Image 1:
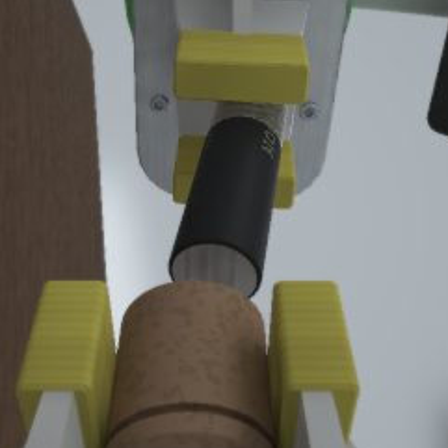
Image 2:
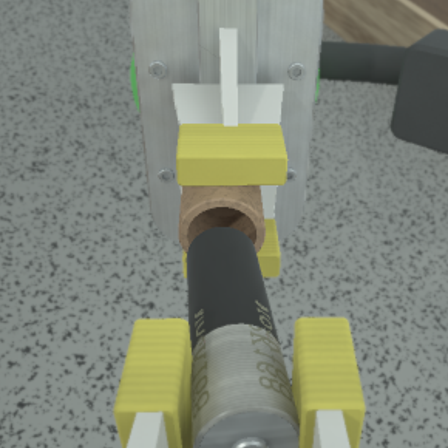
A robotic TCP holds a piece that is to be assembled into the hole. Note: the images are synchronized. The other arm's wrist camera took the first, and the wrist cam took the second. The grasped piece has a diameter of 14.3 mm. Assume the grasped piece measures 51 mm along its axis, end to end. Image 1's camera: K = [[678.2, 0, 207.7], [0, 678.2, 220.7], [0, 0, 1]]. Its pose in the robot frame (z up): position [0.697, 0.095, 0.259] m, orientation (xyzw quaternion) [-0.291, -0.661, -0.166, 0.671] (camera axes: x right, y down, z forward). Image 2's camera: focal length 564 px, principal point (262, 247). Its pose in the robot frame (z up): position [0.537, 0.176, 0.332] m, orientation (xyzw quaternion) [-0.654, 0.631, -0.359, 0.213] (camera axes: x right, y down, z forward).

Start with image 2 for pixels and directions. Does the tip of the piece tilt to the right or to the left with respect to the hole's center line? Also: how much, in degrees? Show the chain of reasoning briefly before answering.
Tip at (221, 257)
30 mm back along its center line: (234, 350)
If it were straight, that would be at (223, 373)
The difference has a component of 11.8 px to the right
At about 6.23 px/mm, that's 11.8 / 6.23 = 1.9 mm
Its back end leans asin(1.9 / 30) = 4° that way, so its tip points to the left
Answer: 4° left
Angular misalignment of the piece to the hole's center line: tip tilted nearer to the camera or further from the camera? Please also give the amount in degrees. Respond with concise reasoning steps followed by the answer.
If it were straight, the piece would be seen about 39° from end-on
It's seen about 30° from end-on
Its back end leans 39 - 30 = 9° nearer to the camera, so its tip points further from the camera
Answer: 9° further
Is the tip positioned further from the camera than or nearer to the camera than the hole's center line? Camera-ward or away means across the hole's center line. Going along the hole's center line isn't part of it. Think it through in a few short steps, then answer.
Image 2: tip at (221, 257), hole at (222, 235)
Image 1: tip at (214, 275), hole at (192, 330)
Let g be the gap along the axis, d the offset away from image 2's camera, and s the offset to the right in image 2
s ≈ -0.2 mm
In image 2 it looks 4.4 mm out along the axis: 0.6 g + 0.8 d = 4.4
In image 1 it looks 3.0 mm across the axis (right is positive): -1.0 d - 0.03 s = 3.0
Solving: g = 11.3 mm, d = -3.0 mm
Answer: Nearer
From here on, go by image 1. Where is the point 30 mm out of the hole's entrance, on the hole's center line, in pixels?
(196, 199)
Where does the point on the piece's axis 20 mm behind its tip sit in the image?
(233, 192)
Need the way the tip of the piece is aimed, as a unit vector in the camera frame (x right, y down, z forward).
[-0.17, 0.66, -0.73]
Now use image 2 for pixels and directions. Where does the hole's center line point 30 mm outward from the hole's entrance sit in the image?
(223, 334)
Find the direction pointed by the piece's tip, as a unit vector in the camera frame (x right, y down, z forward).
[-0.13, -0.48, 0.87]
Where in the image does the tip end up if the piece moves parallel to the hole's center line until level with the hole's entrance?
(221, 224)
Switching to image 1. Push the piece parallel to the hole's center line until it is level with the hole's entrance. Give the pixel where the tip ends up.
(214, 331)
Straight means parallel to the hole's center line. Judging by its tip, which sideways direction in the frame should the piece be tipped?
Right
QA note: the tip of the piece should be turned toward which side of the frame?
Right
